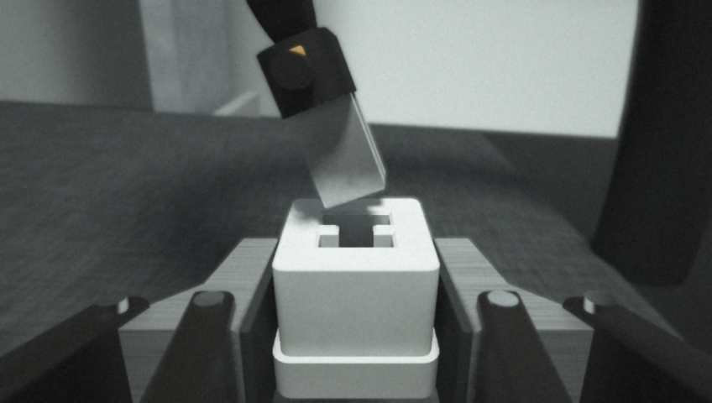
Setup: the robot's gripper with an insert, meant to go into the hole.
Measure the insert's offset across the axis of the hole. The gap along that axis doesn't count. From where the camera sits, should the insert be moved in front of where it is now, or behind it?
in front

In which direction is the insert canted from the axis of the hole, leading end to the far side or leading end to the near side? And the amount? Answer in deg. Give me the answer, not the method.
near side, 11°

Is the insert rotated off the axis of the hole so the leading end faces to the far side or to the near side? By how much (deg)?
near side, 11°

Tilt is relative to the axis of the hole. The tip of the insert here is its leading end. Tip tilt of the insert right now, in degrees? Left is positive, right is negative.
-21°

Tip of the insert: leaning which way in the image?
Right

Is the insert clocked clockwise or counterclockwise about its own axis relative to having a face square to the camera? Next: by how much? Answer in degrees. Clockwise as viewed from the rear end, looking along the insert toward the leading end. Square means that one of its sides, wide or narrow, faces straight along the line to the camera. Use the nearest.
clockwise, 9°
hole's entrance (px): [355, 227]
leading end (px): [357, 191]
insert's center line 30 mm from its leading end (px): [299, 45]
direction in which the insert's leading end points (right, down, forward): [0.36, 0.90, 0.22]
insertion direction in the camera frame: [0.00, 0.91, 0.42]
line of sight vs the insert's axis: 78°
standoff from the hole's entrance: 5.6 mm
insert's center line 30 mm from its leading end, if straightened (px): [358, 32]
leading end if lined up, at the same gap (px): [355, 201]
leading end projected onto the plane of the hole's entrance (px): [357, 216]
